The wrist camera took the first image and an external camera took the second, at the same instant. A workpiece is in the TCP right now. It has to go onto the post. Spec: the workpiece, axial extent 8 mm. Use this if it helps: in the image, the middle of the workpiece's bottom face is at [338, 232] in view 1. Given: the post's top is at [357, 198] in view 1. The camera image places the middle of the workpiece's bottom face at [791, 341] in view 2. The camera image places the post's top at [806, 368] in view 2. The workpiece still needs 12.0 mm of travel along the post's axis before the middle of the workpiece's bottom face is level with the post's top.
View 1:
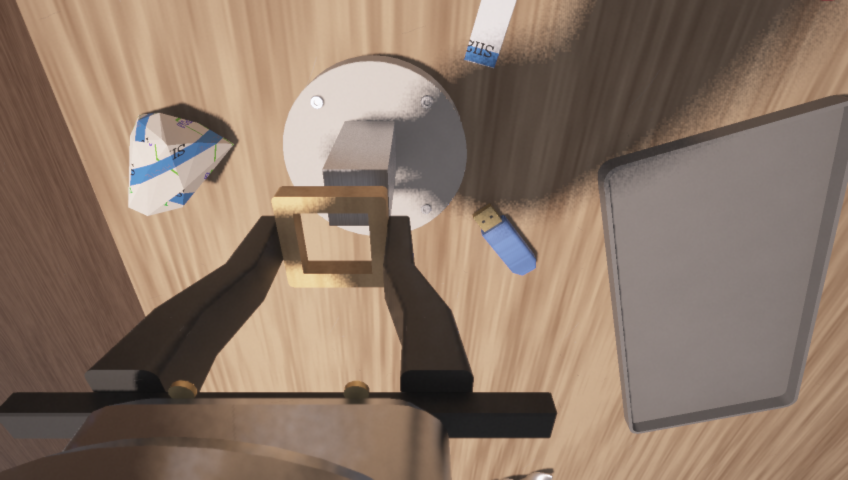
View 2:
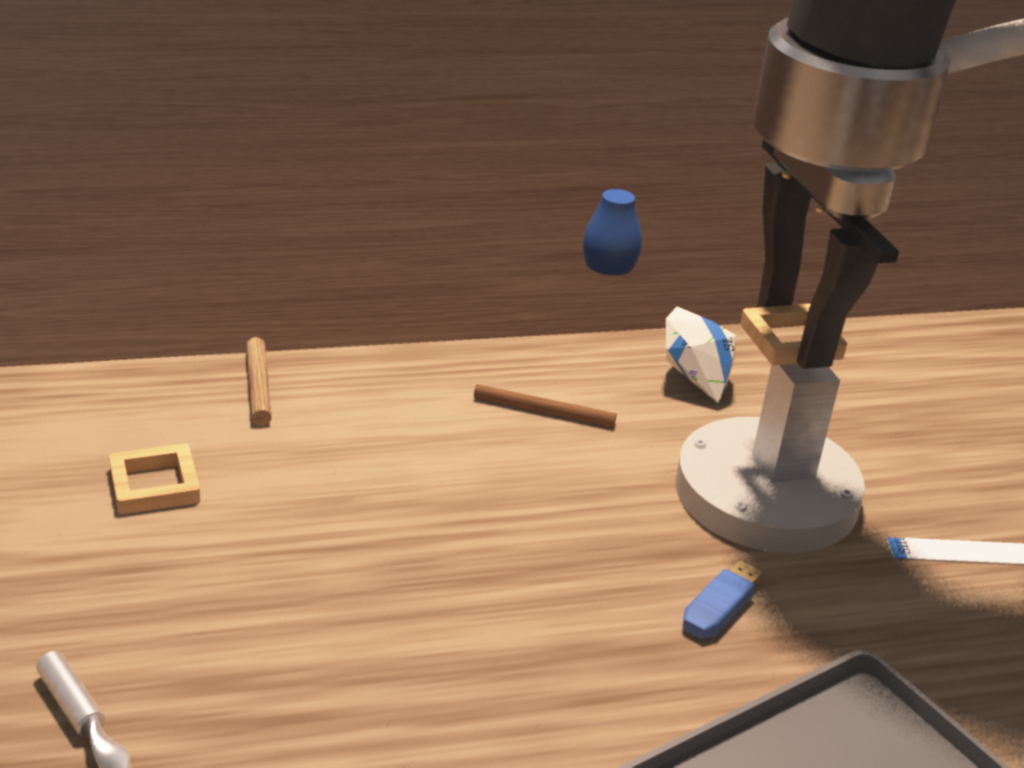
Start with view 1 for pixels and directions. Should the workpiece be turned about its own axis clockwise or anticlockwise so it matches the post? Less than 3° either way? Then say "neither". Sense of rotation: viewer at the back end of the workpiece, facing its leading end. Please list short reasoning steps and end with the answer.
Across its leading end, its midline runs from [286, 232] to [389, 232]
Matched to the post, that would run from [286, 232] to [389, 232]
So it's rolled about 0°
So: neither
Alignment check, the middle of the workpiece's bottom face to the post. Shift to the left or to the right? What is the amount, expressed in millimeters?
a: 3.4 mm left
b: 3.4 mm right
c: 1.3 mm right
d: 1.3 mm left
b
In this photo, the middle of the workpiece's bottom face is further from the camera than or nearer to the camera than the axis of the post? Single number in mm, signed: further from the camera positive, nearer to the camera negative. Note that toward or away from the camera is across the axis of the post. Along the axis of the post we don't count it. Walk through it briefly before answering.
View 1: leading end at [338, 232], post at [357, 198]
View 2: leading end at [791, 341], post at [806, 368]
Let g be the gap along the axis, d the offset away from view 1's camera, and s the offset to the right in view 1
s ≈ -3.4 mm
In view 1 it looks 13.6 mm out along the axis: 0.47 g + 0.88 d + 0.02 s = 13.6
In view 2 it looks 10.9 mm out along the axis: 0.86 g - 0.12 d - 0.5 s = 10.9
Solving: g = 12.0 mm, d = 9.1 mm
So: 9.1
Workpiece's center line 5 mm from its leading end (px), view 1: [335, 239]
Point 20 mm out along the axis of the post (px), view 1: [350, 225]
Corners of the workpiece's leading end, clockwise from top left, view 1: [277, 185], [387, 185], [391, 273], [294, 273]
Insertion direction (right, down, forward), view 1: [0.00, -0.54, 0.84]
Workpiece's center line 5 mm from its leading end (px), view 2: [793, 332]
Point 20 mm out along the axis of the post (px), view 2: [814, 332]
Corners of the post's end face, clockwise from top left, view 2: [773, 357], [817, 353], [840, 380], [794, 384]
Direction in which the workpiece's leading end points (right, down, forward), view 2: [-0.08, 0.83, 0.55]
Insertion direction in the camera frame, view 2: [-0.08, 0.83, 0.55]
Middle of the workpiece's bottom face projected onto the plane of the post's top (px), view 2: [786, 363]
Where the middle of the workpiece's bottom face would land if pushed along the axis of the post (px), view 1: [342, 216]
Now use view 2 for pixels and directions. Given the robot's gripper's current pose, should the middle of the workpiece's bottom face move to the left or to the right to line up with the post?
Right
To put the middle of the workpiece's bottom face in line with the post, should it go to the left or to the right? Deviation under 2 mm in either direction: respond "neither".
Right
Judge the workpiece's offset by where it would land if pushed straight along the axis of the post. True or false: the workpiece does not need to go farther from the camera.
True
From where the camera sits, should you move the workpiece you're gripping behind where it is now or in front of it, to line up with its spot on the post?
In front
